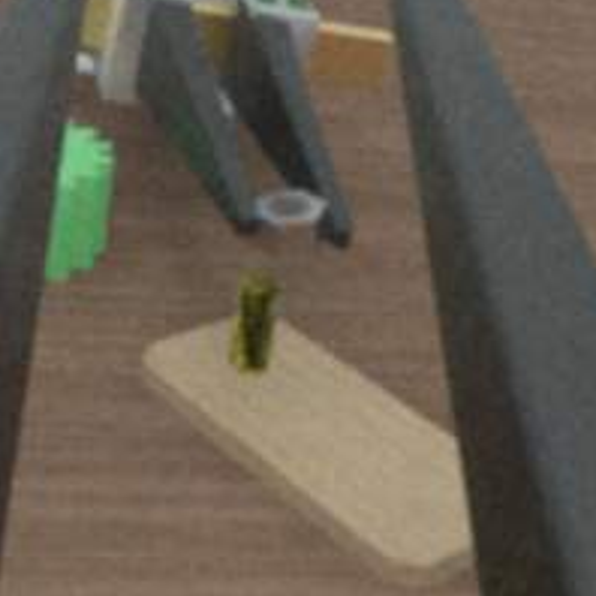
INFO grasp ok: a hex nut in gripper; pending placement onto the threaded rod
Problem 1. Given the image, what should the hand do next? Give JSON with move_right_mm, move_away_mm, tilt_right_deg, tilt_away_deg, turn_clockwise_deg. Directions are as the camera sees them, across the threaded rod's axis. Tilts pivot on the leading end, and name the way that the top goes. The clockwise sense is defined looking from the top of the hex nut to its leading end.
{"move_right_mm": -4.4, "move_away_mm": 3.9, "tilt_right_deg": 8, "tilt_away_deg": 2, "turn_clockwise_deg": 0}
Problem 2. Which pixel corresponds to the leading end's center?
x=289, y=240
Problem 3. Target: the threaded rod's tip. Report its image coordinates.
x=260, y=280
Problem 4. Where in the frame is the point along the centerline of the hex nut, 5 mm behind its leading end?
x=288, y=215
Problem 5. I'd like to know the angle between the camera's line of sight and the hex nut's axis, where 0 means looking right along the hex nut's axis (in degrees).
63
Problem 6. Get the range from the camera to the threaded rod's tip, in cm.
27.8 cm
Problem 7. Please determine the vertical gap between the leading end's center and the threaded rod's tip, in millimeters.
11
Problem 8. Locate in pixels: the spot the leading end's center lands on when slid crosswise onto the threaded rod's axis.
x=267, y=228
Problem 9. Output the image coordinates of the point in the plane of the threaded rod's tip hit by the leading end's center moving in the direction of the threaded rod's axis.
x=281, y=293
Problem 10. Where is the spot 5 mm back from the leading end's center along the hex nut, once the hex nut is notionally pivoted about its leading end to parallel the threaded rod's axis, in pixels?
x=292, y=215
